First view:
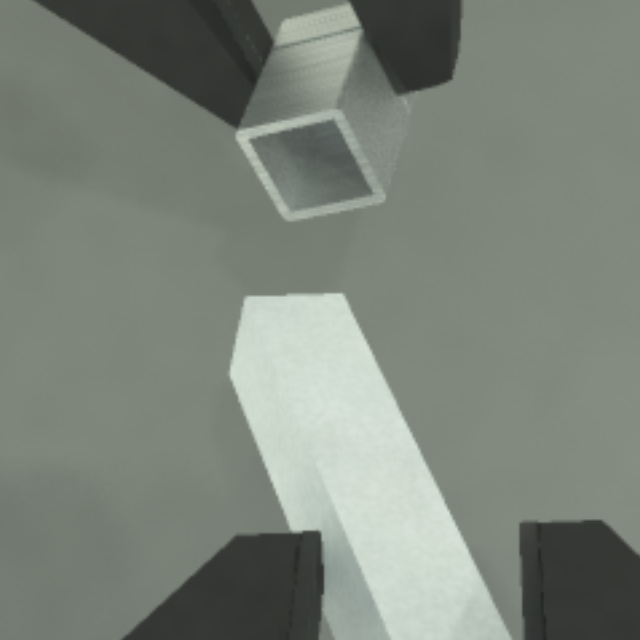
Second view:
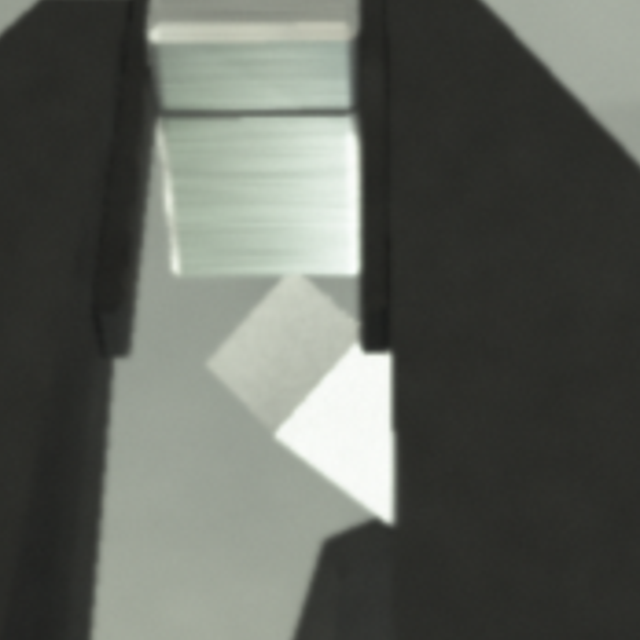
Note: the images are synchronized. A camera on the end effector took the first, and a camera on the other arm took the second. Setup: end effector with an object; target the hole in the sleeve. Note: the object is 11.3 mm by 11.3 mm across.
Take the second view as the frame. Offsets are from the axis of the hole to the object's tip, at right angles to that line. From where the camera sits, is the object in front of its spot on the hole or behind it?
behind
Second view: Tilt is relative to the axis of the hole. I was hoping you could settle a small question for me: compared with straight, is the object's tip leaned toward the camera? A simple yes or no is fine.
Yes
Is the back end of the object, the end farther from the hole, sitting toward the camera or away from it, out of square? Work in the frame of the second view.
Away from it
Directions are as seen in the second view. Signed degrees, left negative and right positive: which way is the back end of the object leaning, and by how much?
+29°
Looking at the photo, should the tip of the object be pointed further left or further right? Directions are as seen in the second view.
It should be pointed further right.
